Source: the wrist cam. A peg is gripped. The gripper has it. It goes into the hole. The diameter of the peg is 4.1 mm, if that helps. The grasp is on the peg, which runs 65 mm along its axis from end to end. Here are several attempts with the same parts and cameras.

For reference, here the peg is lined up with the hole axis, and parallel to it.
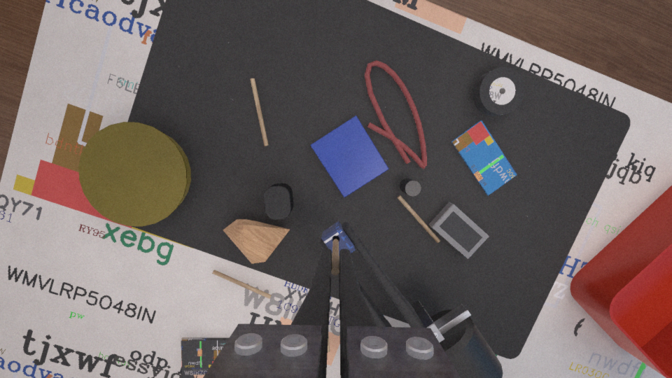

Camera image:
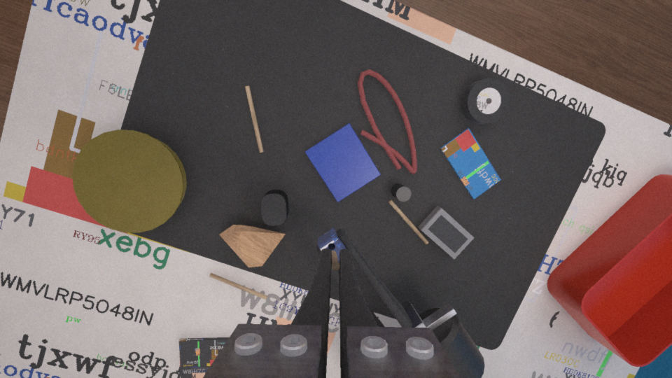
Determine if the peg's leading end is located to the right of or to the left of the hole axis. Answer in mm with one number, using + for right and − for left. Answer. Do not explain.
1

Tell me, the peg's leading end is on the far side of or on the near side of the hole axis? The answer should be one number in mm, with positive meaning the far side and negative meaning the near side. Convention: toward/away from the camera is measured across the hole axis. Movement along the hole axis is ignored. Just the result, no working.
-1

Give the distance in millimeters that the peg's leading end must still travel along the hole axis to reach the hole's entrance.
Hard to tell at this size: probably 0 to 23 mm. A closer look would help.

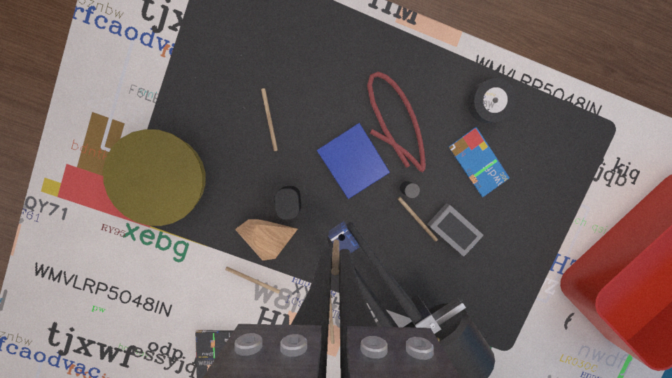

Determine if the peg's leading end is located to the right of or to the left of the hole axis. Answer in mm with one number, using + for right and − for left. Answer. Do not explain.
-4

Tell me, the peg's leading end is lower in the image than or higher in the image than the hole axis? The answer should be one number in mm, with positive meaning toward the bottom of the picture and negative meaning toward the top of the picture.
-3

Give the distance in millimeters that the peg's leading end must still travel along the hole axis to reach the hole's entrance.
Hard to tell from nearly end-on: probably 7 to 33 mm. A side view would settle it.

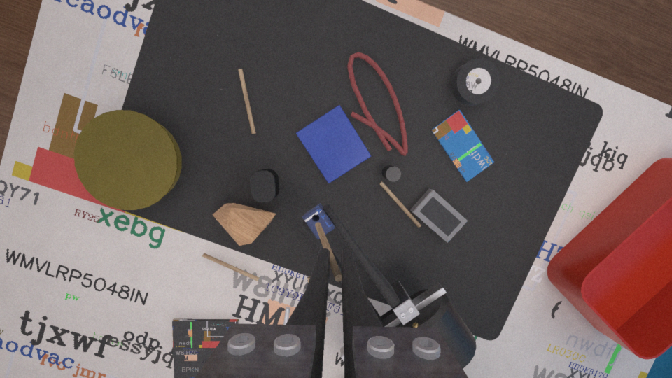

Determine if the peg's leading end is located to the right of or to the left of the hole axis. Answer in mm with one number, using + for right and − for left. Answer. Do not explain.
3

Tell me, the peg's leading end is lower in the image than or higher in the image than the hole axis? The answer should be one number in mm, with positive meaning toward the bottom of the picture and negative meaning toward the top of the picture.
1

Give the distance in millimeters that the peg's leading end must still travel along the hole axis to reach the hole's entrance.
Hard to tell from nearly end-on: probably 3 to 28 mm. A side view would settle it.

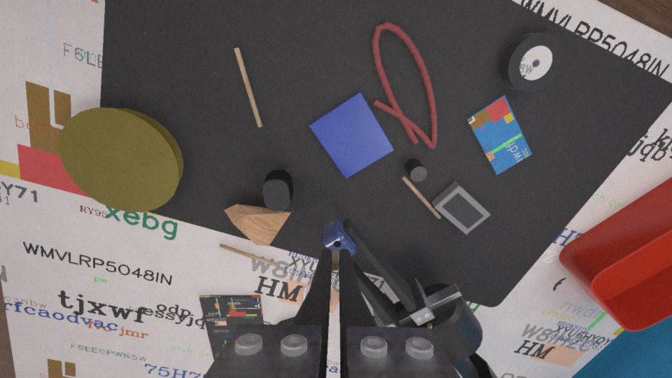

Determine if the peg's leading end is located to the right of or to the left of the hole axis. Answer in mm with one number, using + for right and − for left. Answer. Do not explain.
-1

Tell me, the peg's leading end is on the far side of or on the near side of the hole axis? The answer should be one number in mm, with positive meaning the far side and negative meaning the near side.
1
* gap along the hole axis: 11 mm

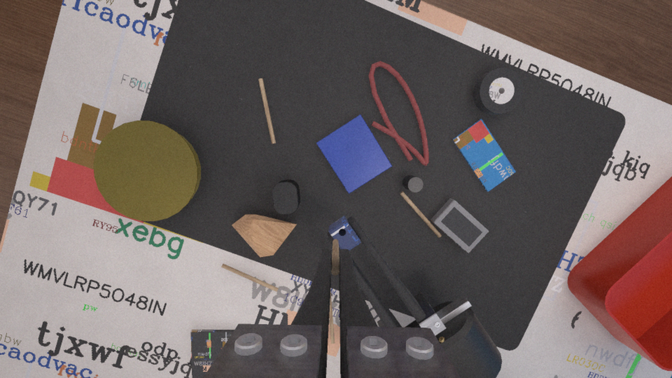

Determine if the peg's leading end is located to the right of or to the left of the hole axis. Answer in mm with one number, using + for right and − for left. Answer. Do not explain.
-5

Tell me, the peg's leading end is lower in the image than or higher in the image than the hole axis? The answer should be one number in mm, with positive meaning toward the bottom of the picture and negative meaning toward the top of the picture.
3

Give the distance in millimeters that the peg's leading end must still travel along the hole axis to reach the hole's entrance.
Hard to tell from nearly end-on: probably 0 to 22 mm. A side view would settle it.

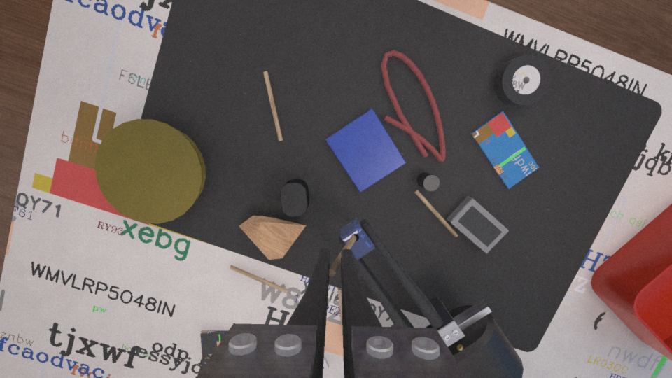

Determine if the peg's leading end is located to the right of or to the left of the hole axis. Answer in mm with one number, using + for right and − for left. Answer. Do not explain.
-1

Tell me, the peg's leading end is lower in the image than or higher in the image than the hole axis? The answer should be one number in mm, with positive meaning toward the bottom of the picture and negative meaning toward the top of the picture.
-1

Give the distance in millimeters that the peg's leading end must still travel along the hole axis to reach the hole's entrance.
Hard to tell at this size: probably 0 to 10 mm. A closer look would help.
